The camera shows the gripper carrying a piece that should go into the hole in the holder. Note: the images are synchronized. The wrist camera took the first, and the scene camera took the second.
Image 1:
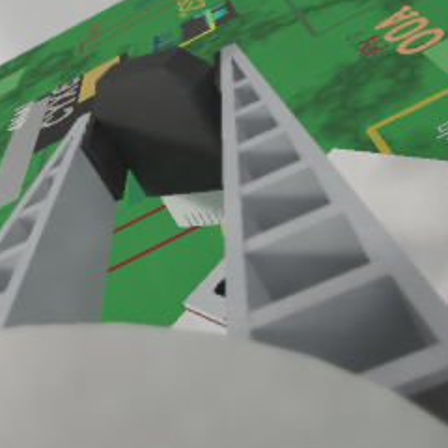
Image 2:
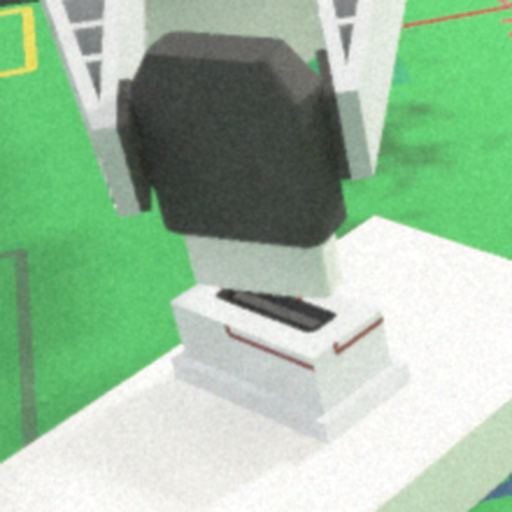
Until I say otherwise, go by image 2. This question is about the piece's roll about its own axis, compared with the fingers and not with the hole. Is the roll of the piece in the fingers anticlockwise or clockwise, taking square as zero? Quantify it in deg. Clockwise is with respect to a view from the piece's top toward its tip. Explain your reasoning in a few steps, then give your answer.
Across its tip, its midline runs from (203, 273) to (338, 289)
Square in the fingers, that would run from (194, 293) to (344, 268)
So it's rolled about 29° clockwise
So: 29° clockwise
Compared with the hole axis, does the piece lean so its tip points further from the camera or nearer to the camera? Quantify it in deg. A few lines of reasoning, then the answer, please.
If it were straight, the piece would be seen about 60° from end-on
It's seen about 60° from end-on
Its top leans 60 - 60 = 0°
So: 0°
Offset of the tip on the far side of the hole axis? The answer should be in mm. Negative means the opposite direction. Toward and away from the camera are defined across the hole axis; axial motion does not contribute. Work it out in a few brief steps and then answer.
Image 2: tip at (269, 281), hole at (275, 305)
Image 1: tip at (224, 213), hole at (257, 293)
Let g be the gap along the axis, d the offset away from image 2's camera, and s the offset to the right in image 2
s ≈ 0.0 mm
In image 2 it looks 3.9 mm out along the axis: 0.85 g + 0.52 d = 3.9
In image 1 it looks 17.8 mm out along the axis: 0.8 g - 0.58 d + 0.13 s = 17.8
Solving: g = 12.7 mm, d = -13.2 mm
So: -13.2
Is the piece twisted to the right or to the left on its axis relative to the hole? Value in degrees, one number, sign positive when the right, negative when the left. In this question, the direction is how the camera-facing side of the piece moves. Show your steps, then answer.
Across its tip, its midline runs from (203, 273) to (338, 289)
Matched to the hole, that would run from (217, 261) to (324, 301)
So it's rolled about 18° to the right
So: 18
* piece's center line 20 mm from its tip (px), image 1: (182, 142)
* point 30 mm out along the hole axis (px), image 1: (190, 182)
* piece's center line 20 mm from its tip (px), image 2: (243, 169)
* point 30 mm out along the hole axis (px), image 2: (238, 147)
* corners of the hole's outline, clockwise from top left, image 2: (210, 296), (240, 276), (341, 314), (311, 335)
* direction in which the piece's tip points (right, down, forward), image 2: [0.06, 0.77, 0.63]
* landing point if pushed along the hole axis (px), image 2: (284, 345)
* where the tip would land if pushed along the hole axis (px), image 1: (249, 255)
